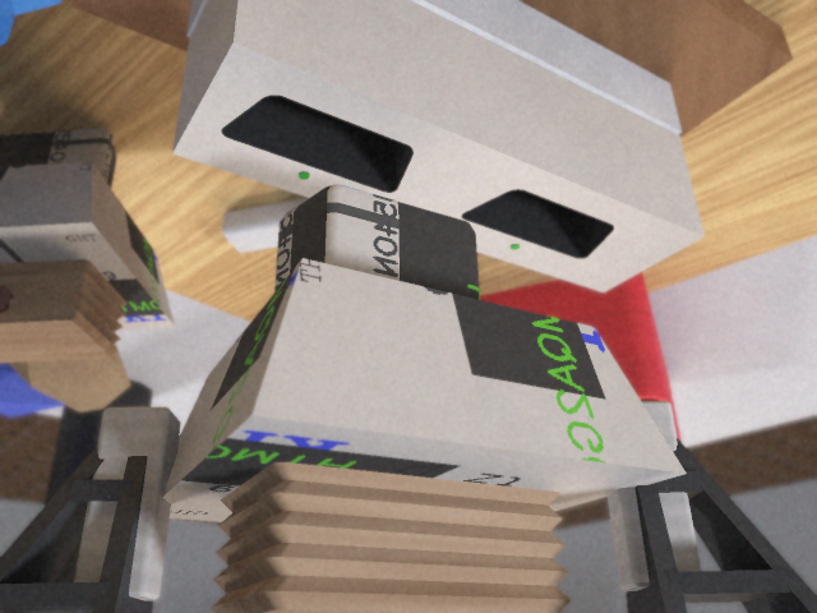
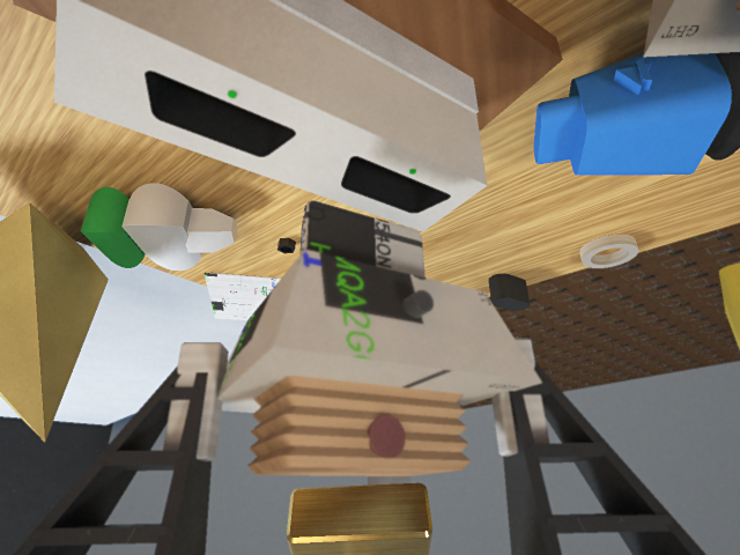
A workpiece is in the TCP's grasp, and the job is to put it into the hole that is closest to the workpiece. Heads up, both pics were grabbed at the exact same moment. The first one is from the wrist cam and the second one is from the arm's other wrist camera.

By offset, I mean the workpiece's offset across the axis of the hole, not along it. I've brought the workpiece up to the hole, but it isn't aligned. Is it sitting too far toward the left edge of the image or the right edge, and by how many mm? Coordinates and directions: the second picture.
The left edge, 10.1 mm
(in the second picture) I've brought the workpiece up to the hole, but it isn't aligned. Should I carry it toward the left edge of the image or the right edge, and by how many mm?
The right edge, 10.1 mm
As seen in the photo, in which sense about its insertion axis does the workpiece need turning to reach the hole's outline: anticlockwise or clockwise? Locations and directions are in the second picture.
clockwise
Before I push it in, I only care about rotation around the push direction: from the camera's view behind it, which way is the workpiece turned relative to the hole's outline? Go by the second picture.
Counterclockwise
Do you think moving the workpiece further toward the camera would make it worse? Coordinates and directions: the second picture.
Yes
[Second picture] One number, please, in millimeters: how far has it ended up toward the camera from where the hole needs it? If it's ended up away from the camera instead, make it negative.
+2.9 mm
